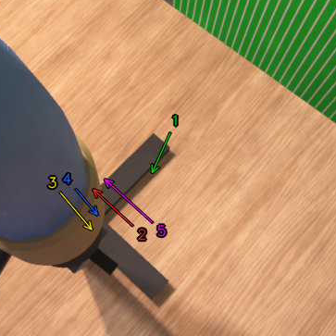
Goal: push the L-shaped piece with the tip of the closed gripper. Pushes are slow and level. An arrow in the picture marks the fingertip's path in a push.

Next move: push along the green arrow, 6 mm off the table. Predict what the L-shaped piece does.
It slides along with almost no turn.
